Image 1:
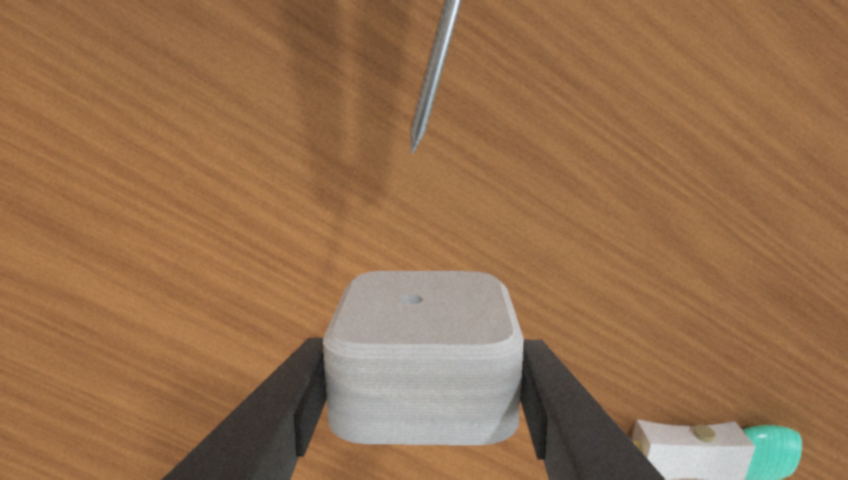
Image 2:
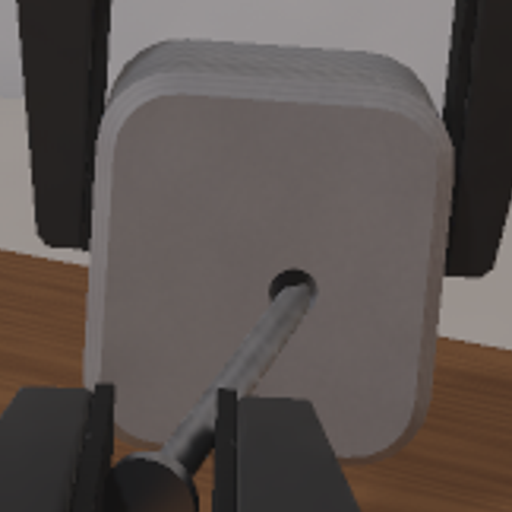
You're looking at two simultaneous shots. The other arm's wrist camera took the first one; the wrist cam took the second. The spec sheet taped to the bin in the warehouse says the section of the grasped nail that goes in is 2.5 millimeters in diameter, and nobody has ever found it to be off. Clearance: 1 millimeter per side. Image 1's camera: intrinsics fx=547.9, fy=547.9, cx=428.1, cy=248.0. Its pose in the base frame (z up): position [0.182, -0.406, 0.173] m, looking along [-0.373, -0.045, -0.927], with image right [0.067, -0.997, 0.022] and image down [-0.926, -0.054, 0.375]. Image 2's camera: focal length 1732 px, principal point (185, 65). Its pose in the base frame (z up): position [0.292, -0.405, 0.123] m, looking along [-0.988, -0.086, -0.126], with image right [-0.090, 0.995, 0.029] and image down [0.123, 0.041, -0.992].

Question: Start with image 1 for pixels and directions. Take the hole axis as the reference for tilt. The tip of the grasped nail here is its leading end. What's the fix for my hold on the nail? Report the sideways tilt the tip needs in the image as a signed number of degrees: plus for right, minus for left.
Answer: 16°
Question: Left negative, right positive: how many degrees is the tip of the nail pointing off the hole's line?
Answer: -16°
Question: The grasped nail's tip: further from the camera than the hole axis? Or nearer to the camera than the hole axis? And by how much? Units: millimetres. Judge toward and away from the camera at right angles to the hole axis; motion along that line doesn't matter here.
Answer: 10 mm nearer
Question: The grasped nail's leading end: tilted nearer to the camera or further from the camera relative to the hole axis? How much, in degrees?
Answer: 0 degrees
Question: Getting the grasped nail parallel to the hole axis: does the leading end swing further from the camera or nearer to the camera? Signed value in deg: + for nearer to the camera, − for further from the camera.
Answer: 0
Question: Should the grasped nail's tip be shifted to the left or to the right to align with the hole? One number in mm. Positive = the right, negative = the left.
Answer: 0
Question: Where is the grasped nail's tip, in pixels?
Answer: (411, 153)
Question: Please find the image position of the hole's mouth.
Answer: (410, 299)
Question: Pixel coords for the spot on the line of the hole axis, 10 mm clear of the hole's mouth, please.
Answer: (410, 247)
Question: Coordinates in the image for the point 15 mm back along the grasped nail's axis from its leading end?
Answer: (438, 52)
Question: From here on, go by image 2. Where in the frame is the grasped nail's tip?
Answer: (305, 286)
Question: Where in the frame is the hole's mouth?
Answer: (293, 292)
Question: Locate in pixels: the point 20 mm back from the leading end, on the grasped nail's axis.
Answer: (232, 386)
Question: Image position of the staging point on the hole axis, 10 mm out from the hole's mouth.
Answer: (297, 332)
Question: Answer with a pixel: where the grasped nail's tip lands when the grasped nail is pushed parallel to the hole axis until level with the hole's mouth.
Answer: (292, 183)
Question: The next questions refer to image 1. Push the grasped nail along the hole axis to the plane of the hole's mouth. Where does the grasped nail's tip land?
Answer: (413, 323)
